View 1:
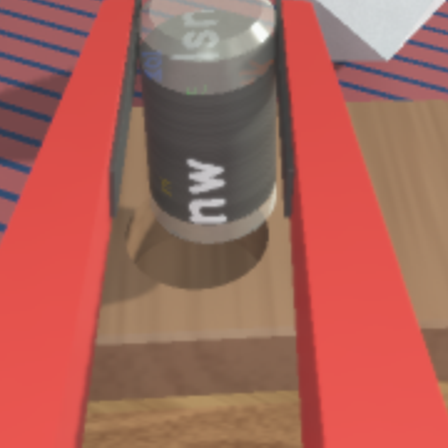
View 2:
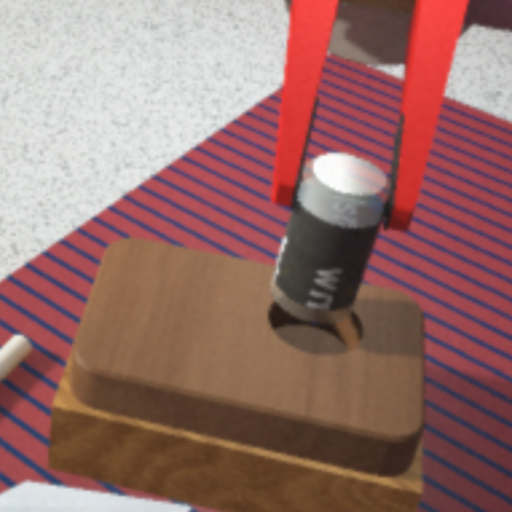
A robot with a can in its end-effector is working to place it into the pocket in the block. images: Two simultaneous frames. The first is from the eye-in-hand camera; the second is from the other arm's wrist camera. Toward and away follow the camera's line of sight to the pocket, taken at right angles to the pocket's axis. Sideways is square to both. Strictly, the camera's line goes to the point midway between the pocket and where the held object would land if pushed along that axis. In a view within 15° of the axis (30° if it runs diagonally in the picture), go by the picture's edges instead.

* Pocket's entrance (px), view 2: (315, 322)
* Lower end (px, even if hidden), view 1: (214, 203)
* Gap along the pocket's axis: 7 mm

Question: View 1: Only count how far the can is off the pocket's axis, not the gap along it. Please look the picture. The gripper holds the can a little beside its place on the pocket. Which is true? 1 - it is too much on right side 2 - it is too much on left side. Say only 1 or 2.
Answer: 1
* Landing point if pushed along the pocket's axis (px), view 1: (213, 233)
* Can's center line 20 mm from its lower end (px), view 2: (328, 241)
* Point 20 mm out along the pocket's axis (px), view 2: (329, 264)
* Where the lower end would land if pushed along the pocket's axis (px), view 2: (305, 319)

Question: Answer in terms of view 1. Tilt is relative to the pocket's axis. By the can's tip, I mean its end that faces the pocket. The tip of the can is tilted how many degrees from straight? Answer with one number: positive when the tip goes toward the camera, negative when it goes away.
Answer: -2°

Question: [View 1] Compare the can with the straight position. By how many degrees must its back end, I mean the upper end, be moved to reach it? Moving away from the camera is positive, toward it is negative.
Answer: +2°
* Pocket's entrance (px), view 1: (197, 233)
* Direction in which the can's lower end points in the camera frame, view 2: [-0.08, 0.83, 0.56]
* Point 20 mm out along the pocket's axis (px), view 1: (199, 142)
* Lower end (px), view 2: (309, 300)
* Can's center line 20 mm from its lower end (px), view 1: (210, 112)

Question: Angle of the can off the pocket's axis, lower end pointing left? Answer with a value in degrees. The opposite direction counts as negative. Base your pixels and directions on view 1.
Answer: -3

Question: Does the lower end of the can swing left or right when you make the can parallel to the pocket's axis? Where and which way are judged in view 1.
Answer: Left
